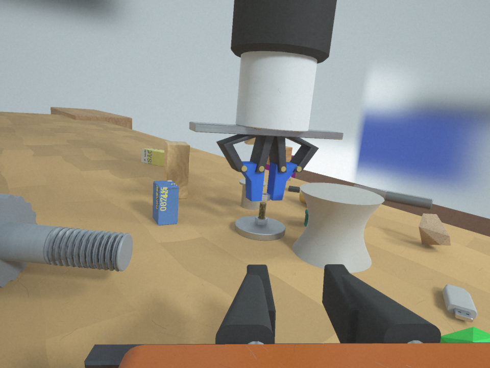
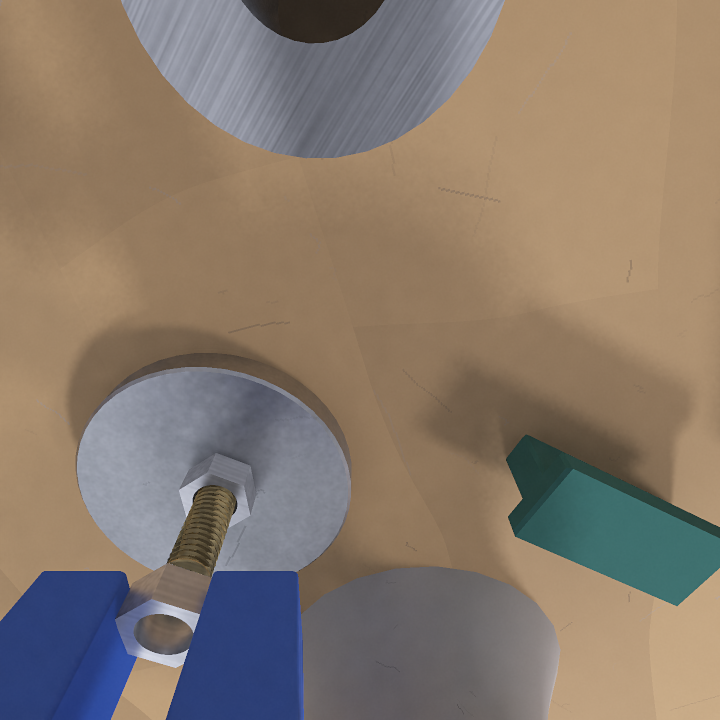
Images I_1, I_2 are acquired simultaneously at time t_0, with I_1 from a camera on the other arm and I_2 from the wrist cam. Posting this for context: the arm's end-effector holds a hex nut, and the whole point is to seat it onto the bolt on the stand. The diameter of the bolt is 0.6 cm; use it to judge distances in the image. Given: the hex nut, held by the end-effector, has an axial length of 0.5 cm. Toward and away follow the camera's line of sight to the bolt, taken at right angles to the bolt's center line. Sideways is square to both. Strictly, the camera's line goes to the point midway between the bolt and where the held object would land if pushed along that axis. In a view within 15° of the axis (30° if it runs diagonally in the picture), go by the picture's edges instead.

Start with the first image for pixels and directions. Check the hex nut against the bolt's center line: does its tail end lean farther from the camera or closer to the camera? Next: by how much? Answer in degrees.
0.0 degrees
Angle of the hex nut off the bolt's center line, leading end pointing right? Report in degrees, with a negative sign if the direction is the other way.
0.1
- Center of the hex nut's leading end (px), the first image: [263, 199]
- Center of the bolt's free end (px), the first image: [263, 202]
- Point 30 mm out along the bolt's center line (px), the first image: [266, 168]
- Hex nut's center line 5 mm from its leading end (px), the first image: [264, 194]
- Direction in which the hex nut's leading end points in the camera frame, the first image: [-0.09, 0.97, 0.23]
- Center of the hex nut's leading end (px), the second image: [179, 595]
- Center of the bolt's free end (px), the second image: [186, 577]
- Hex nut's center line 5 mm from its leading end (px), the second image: [164, 634]
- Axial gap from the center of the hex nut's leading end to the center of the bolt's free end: 2.6 mm
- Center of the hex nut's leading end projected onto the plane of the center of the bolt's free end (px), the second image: [186, 577]
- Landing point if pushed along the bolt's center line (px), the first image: [263, 202]
